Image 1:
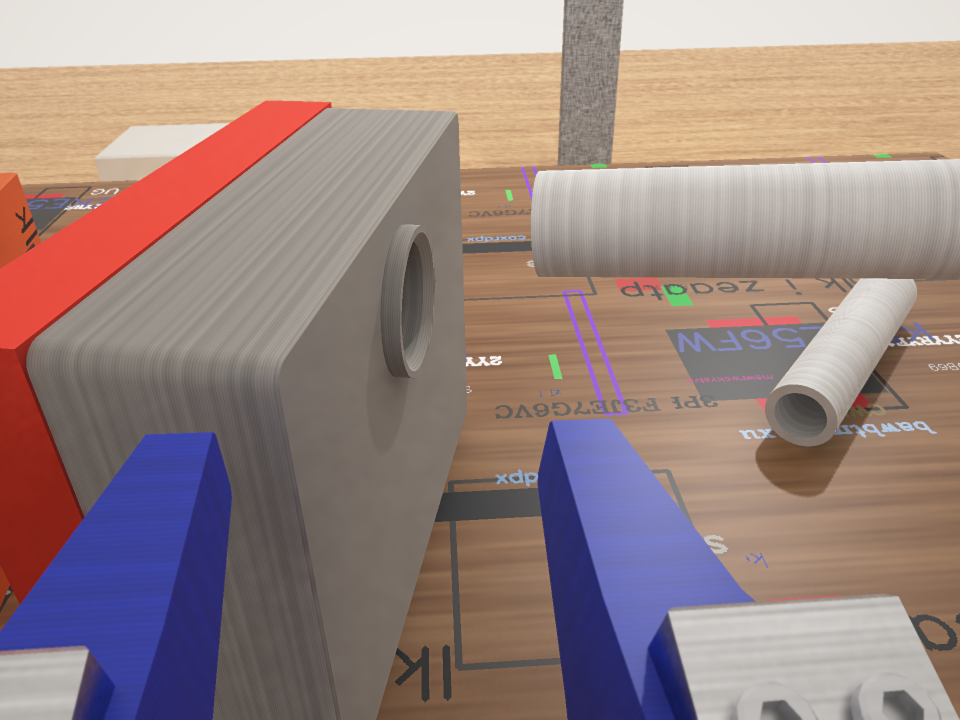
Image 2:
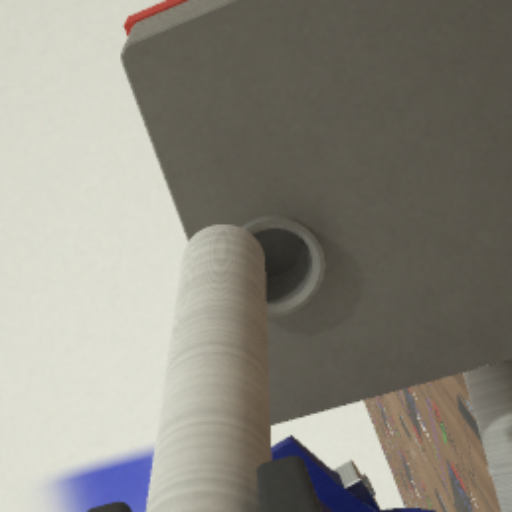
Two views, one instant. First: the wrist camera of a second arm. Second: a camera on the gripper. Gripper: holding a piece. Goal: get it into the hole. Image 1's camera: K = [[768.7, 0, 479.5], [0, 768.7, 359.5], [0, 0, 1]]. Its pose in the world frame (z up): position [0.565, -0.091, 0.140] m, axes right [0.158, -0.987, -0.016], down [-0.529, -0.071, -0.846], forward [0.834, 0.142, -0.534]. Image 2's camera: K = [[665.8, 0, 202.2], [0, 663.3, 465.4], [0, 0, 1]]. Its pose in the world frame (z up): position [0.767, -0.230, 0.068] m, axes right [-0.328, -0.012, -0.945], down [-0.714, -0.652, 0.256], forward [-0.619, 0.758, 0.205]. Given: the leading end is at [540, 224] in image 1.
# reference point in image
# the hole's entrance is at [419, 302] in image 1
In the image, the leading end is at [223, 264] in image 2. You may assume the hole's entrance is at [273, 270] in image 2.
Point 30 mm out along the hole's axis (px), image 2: [284, 324]
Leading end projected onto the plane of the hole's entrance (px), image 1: [433, 219]
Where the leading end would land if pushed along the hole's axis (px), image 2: [220, 230]

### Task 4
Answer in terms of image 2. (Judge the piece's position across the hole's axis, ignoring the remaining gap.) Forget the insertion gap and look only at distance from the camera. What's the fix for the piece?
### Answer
Move it away from the camera.

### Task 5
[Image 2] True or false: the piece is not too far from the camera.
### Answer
True
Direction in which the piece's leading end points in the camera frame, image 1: [-0.97, -0.03, 0.24]
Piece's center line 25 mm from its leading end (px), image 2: [220, 323]

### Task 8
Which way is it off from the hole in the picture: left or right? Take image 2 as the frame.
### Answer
Left

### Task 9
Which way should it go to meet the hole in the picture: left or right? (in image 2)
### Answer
Right
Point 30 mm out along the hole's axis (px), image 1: [583, 312]

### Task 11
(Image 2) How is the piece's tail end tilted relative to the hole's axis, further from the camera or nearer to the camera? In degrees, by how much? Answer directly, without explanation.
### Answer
4.3° further

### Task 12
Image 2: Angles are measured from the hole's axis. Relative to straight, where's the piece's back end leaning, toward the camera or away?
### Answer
It's leaning away from the camera.

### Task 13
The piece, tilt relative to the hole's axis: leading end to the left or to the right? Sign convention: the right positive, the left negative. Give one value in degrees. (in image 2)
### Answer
4.4
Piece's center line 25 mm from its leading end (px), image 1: [676, 223]

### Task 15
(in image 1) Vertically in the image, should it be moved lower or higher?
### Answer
Lower
